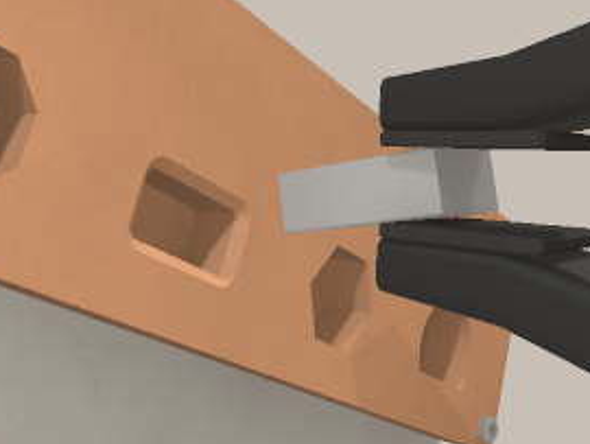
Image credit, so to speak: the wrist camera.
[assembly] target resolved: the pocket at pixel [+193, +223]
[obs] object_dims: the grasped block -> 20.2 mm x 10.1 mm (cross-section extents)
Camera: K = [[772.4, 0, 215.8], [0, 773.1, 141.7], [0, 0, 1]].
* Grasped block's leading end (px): [316, 202]
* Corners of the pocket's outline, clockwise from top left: [157, 165], [245, 213], [226, 278], [134, 236]
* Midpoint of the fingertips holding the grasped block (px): [419, 183]
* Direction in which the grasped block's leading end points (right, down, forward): [-0.74, 0.17, 0.65]
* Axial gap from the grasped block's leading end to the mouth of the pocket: 12.5 mm
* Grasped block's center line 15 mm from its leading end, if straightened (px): [388, 204]
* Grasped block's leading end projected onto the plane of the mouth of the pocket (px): [263, 200]
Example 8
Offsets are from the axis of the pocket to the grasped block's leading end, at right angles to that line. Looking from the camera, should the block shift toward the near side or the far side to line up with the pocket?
Near side
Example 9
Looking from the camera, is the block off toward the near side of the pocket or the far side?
Far side
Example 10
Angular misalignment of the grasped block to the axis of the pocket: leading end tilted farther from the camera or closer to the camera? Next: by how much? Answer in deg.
4° closer
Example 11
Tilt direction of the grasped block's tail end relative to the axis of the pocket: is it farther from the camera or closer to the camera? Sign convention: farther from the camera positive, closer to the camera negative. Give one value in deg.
4
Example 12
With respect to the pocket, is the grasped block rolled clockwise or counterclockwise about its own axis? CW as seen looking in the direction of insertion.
Counterclockwise
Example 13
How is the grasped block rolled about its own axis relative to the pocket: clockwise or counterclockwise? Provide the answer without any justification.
Counterclockwise
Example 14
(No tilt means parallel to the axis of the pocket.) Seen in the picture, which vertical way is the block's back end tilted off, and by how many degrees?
Up, 9°
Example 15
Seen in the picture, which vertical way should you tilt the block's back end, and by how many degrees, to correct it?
Down, 9°
